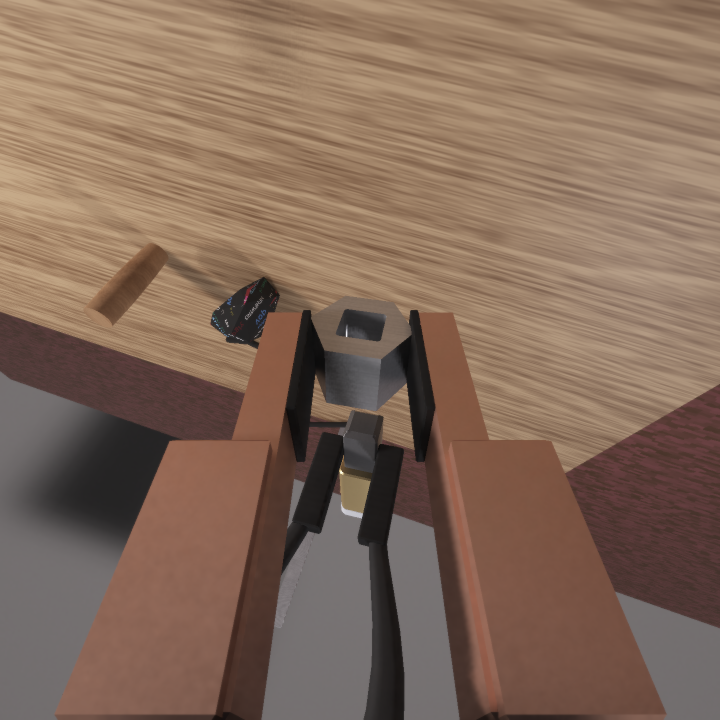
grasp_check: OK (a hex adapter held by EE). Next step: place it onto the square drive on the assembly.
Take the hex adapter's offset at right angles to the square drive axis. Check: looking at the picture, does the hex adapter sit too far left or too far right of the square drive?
Too far left

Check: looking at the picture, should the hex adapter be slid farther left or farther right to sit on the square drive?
Farther right

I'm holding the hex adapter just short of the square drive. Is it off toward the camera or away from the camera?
It's off away from the camera.

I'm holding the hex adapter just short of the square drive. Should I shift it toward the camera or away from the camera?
I should shift it toward the camera.

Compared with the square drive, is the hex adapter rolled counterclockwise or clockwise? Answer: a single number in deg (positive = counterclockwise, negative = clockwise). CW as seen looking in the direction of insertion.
+3

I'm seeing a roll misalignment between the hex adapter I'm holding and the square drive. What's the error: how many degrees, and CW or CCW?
3° CCW
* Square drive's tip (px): (363, 422)
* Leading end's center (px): (359, 376)
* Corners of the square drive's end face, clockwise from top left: (353, 409), (380, 414), (374, 437), (345, 431)
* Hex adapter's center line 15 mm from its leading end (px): (360, 342)
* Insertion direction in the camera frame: [0.00, 0.73, 0.68]
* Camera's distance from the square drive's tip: 14.4 cm
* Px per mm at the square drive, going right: 2.8
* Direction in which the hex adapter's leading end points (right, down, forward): [-0.04, 0.73, 0.68]
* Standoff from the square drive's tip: 20 mm
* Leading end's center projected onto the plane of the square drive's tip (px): (359, 415)
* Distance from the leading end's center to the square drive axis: 4 mm
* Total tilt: 2°
